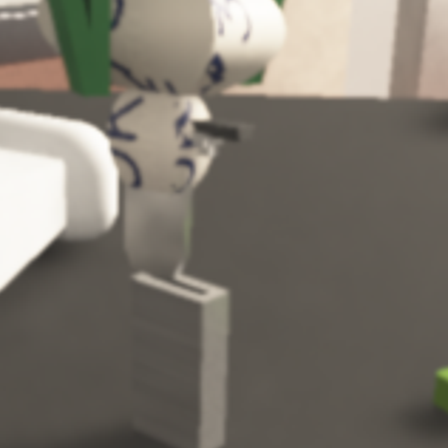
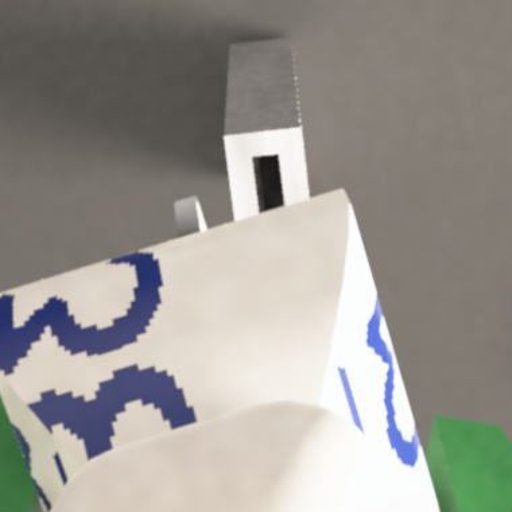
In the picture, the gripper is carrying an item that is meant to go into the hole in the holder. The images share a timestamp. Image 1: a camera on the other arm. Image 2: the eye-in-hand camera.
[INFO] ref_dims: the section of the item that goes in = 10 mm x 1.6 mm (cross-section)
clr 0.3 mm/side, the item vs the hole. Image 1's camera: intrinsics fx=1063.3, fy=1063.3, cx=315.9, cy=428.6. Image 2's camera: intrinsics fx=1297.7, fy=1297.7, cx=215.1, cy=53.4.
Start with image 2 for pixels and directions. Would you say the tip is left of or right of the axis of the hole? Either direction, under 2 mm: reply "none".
left

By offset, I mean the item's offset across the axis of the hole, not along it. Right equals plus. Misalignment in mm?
-5.3 mm

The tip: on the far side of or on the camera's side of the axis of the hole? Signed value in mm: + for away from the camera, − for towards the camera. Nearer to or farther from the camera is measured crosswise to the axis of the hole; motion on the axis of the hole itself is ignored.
1.0

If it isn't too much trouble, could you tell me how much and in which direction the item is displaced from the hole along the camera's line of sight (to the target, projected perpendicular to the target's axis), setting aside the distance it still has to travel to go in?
1.0 mm away from the camera

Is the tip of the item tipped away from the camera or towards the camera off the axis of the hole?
away

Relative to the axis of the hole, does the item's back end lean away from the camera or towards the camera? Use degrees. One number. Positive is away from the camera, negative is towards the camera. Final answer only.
-3

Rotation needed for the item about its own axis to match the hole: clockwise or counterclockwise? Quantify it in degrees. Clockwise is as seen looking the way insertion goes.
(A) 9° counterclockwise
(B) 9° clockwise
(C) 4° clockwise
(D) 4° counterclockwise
B

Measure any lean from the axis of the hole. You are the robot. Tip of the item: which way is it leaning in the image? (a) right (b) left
b

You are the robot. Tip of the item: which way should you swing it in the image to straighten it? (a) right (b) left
a

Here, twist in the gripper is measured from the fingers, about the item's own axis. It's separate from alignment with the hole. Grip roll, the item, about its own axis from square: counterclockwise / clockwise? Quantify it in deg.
counterclockwise, 25°
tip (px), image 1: (155,275)
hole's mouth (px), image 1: (179,284)
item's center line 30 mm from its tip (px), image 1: (162,56)
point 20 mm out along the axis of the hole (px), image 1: (181,150)
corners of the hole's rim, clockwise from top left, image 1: (148,277), (158,273), (211,291), (201,295)
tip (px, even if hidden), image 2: (202,243)
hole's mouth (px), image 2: (272,218)
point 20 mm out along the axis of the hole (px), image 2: (278,345)
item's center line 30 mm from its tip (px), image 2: (232,447)
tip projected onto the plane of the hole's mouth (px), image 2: (203,227)
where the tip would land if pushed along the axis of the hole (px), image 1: (155,294)

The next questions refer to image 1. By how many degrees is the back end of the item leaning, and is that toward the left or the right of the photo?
2°, toward the right.

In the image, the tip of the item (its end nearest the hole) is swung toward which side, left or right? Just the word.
left
